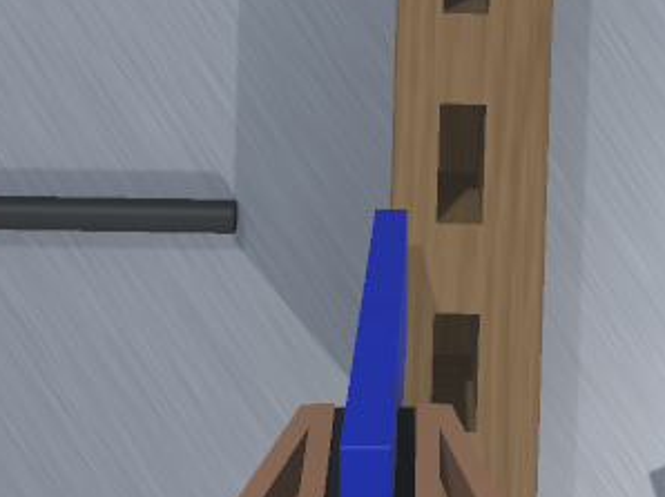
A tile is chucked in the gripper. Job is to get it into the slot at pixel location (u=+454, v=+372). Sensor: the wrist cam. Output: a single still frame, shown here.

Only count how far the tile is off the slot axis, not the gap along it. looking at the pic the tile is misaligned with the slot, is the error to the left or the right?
to the left

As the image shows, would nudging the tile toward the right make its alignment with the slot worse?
No

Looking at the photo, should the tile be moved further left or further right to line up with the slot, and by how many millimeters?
Further right, 9 mm

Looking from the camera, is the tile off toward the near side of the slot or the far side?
Near side

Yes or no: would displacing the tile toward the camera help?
No

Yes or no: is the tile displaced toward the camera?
Yes
